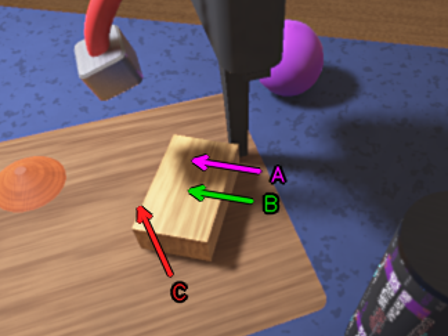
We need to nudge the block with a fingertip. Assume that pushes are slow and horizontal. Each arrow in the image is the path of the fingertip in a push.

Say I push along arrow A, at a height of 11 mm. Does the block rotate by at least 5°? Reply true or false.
true
